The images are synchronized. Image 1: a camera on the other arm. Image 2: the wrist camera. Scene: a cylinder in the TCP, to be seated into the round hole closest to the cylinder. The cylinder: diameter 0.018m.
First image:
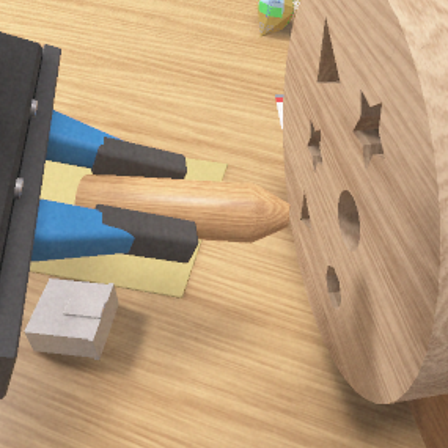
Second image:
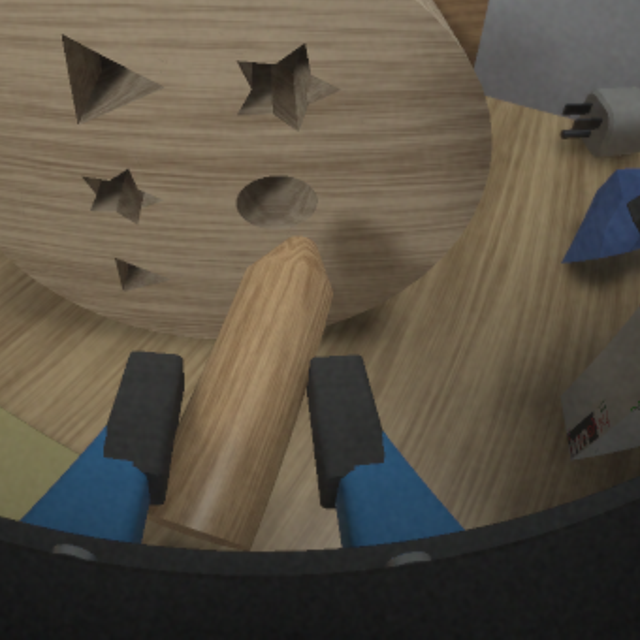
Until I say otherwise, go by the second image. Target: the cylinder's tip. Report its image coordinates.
[301, 246]
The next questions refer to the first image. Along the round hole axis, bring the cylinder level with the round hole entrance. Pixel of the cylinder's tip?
[357, 207]
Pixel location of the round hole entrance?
[348, 220]
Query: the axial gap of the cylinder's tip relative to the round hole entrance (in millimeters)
22 mm
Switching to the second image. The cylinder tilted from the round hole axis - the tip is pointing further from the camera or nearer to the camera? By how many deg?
nearer, 1 degree
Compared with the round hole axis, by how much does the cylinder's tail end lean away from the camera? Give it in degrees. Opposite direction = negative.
1
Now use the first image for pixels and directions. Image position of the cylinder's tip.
[289, 215]
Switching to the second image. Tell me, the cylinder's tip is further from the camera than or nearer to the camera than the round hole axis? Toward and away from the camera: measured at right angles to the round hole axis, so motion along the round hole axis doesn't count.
nearer
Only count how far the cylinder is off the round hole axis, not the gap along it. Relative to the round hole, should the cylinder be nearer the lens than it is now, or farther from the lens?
Farther
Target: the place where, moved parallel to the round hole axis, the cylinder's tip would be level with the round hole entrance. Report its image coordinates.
[296, 175]
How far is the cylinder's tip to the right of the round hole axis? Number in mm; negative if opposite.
5
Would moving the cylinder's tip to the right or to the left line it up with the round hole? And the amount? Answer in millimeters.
left, 5 mm
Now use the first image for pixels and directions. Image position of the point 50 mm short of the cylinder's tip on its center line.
[127, 205]
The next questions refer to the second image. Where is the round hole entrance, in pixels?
[277, 203]
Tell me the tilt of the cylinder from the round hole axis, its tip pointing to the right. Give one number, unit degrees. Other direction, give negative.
17
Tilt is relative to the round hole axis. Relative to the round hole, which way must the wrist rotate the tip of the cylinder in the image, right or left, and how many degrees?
Left, 17 degrees
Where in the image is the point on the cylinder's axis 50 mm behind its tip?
[220, 466]
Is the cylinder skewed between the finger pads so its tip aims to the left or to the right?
right
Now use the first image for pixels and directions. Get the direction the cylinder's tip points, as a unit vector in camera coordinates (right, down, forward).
[0.99, 0.06, -0.10]
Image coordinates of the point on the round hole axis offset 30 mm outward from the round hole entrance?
[257, 231]
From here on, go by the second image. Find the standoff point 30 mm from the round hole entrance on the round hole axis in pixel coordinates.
[280, 303]
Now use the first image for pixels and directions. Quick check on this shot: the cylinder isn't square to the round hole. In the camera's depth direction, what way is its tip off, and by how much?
Toward the camera, 14°
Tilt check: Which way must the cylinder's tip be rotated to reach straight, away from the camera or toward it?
The tip must be rotated 14° away from the camera.
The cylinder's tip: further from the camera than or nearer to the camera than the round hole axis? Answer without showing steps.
nearer
